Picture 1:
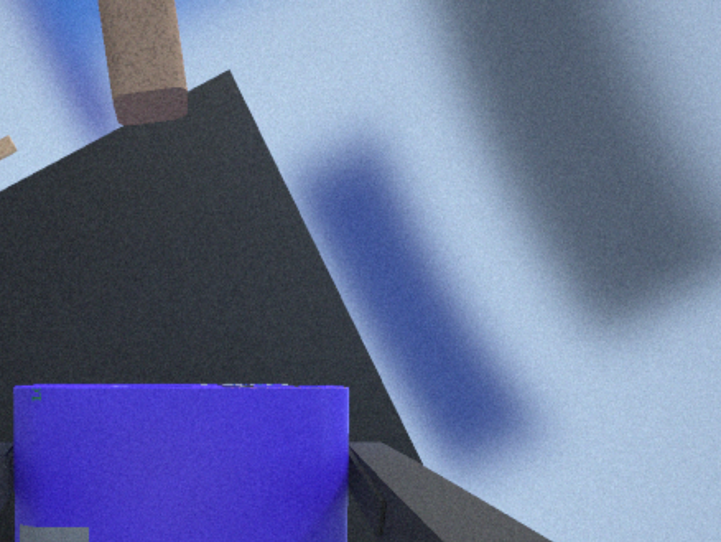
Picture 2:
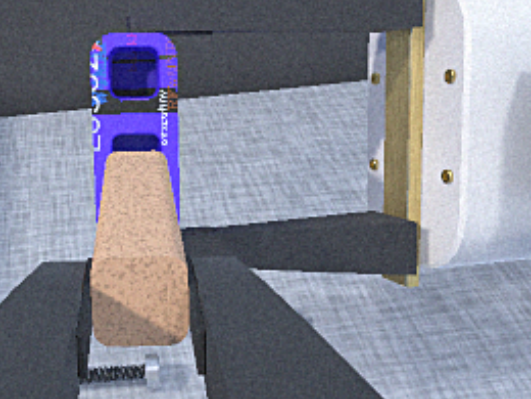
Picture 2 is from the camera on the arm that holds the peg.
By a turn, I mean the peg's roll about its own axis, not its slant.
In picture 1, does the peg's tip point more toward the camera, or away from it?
toward
